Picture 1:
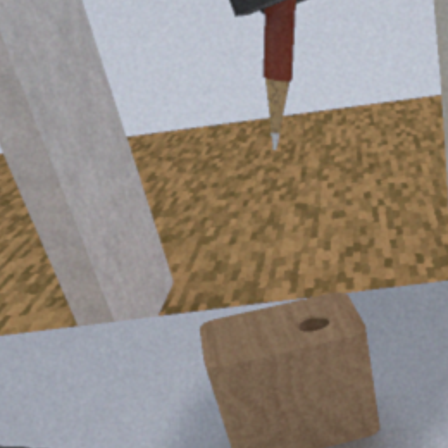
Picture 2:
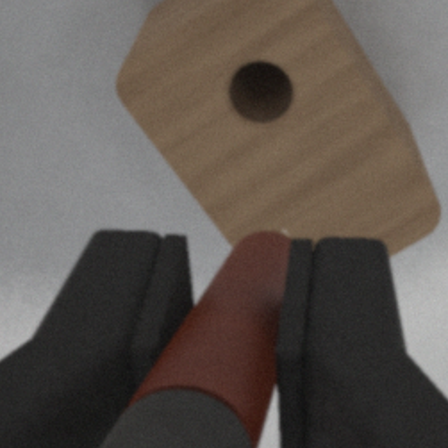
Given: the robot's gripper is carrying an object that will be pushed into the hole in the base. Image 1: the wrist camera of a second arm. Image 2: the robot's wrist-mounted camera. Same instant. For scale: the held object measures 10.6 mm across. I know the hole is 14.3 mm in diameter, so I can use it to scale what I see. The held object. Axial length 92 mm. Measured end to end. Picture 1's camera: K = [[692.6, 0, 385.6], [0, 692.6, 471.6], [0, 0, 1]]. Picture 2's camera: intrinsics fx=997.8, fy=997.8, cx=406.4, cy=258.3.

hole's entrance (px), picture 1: (313, 322)
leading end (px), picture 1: (274, 149)
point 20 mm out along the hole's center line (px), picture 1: (304, 281)
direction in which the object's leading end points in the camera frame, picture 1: [-0.14, 0.78, 0.61]
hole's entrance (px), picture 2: (261, 93)
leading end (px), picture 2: (284, 233)
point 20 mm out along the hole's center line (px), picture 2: (260, 122)
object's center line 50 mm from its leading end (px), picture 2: (241, 326)
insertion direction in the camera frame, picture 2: [-0.12, -0.44, 0.89]
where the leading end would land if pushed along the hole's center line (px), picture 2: (280, 92)
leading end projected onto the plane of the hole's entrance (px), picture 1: (310, 327)
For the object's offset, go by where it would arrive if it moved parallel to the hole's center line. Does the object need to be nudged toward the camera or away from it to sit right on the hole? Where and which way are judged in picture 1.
Away from it
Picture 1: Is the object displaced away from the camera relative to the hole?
No
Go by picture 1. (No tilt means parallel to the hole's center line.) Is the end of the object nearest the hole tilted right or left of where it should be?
left
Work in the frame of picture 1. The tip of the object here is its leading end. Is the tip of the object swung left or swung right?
It's swung left.
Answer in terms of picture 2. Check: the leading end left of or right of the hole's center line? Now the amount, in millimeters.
right, 4 mm
